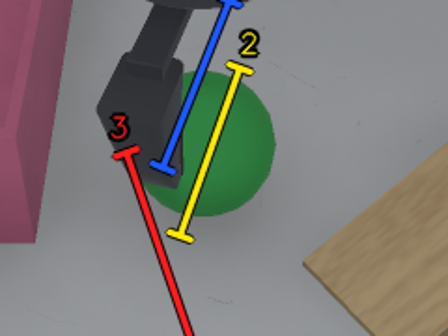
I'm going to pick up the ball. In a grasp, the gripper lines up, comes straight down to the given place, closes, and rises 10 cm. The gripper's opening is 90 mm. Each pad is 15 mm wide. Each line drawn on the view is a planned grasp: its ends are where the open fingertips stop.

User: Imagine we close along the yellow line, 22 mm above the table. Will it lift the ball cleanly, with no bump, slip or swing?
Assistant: Yes.
